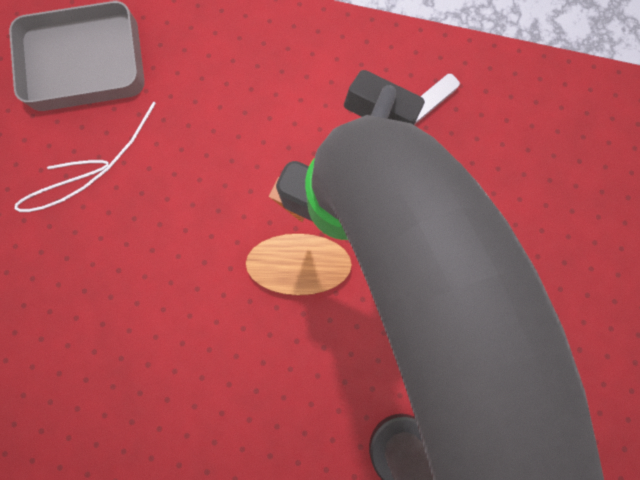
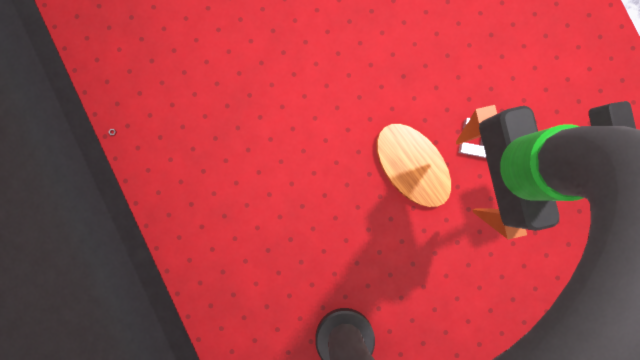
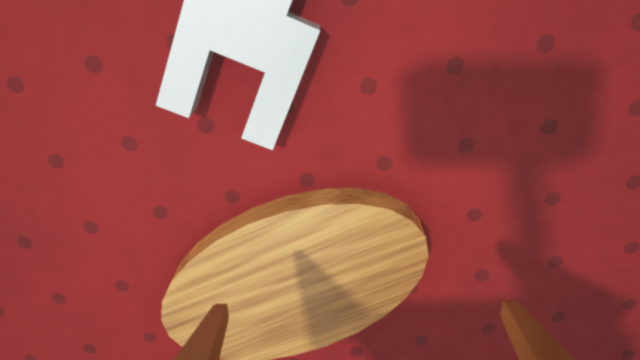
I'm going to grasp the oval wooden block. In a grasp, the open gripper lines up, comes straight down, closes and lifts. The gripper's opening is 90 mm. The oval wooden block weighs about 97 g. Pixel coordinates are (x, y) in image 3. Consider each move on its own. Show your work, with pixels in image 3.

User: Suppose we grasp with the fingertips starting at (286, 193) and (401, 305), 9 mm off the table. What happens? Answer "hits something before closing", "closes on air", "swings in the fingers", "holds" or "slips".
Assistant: Way in: clear.
The fingers overlap it by 8 mm from their tips.
Width at the pads: 78 mm
Once gripped, the pads press on it about 20° from head-on.
Weight: about 97 g
Center of mass: (290, 279), 34 mm horizontally from the middle of where it's gripped
The pads can hold that.
Answer: holds

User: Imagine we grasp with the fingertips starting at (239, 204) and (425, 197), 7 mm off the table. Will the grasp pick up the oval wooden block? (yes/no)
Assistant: Way in: clear.
The fingers overlap it by 9 mm from their tips.
They only catch its edge, so the first finger pushes it aside.
Answer: no

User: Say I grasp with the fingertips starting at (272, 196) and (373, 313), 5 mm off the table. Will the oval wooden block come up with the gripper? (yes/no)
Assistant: Way in: clear.
The fingers overlap it by 12 mm from their tips.
Width at the pads: 82 mm
Once gripped, the pads press on it about 10° from head-on.
Weight: about 97 g
Center of mass: (290, 279), 22 mm horizontally from the middle of where it's gripped
The pads can hold that.
Answer: yes

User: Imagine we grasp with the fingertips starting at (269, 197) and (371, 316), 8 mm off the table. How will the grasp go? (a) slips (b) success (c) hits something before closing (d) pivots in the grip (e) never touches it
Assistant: Way in: clear.
The fingers overlap it by 9 mm from their tips.
Width at the pads: 82 mm
Once gripped, the pads press on it about 10° from head-on.
Weight: about 97 g
Center of mass: (290, 279), 22 mm horizontally from the middle of where it's gripped
The pads can hold that.
Answer: b

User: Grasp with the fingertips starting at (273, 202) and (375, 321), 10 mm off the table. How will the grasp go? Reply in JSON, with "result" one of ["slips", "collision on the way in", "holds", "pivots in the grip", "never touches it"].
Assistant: Way in: clear.
The fingers overlap it by 6 mm from their tips.
Width at the pads: 82 mm
Once gripped, the pads press on it about 10° from head-on.
Weight: about 97 g
Center of mass: (290, 279), 22 mm horizontally from the middle of where it's gripped
The pads can hold that.
Answer: {"result": "holds"}

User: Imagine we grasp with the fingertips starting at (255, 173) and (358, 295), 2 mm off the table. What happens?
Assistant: Way in: a finger hits the oval wooden block at (364, 309).
Answer: A finger hits the oval wooden block on the way in.

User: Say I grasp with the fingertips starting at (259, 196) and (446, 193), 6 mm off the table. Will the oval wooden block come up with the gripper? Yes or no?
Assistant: Way in: clear.
The fingers overlap it by 10 mm from their tips.
They only catch its edge, so the first finger pushes it aside.
Answer: No

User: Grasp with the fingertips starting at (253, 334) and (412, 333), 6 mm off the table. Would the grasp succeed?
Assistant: Way in: a finger hits the oval wooden block at (251, 351).
Answer: No
